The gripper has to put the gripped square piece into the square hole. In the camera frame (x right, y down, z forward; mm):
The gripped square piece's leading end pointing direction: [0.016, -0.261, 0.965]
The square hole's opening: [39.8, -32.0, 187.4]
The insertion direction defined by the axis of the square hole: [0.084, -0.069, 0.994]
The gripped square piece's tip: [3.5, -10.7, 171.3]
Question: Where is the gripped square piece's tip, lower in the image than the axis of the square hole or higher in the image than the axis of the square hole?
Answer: lower

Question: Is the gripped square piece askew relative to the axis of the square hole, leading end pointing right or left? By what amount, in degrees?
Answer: 4° left

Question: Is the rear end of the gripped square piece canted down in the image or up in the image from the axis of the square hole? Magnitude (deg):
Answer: 11° down

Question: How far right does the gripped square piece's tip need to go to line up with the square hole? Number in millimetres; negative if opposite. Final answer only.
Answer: 34.8
